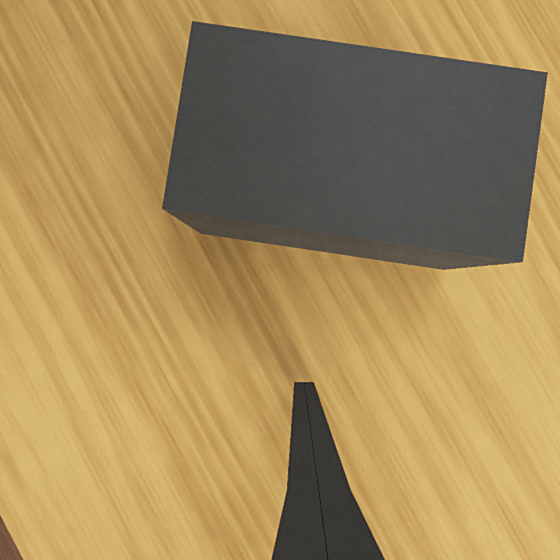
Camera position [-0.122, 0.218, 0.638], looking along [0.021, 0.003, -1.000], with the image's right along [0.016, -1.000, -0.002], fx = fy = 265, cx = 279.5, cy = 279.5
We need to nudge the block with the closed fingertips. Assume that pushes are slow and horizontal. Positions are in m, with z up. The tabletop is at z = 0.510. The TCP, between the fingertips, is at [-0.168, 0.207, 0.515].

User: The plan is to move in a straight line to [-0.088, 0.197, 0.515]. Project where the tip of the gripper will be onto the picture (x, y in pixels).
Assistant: [327, 213]

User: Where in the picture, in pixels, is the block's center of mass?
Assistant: [341, 168]

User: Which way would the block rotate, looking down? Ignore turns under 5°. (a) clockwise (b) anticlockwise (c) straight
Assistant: c

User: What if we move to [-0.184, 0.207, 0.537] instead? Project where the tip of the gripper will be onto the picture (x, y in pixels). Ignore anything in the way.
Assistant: [308, 451]
